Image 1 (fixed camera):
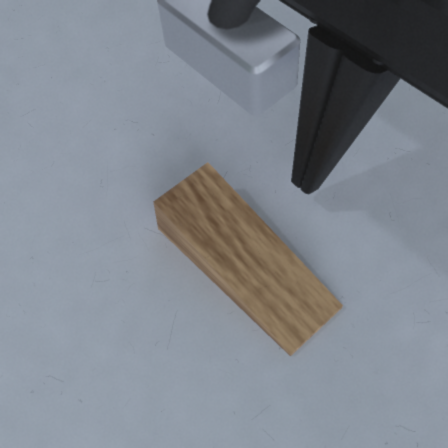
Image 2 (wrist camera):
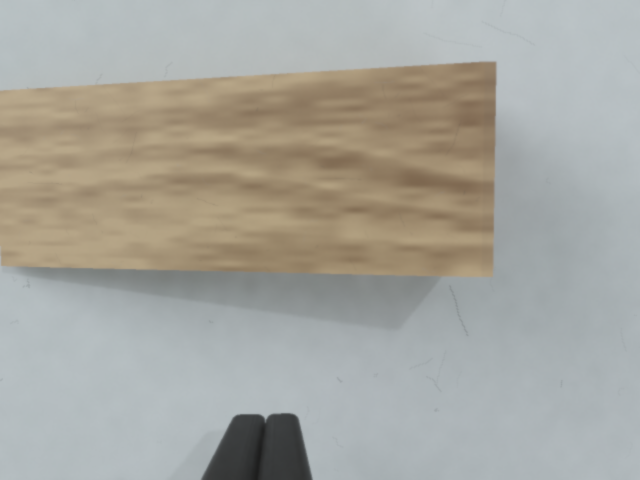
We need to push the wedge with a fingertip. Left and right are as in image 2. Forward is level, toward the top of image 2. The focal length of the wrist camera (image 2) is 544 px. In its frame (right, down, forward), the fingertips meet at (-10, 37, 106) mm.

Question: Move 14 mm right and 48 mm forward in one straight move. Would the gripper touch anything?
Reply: Yes

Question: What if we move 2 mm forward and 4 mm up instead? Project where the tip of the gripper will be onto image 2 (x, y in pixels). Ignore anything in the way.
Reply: (264, 428)

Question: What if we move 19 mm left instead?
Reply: (168, 431)

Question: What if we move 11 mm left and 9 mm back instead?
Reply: (212, 475)
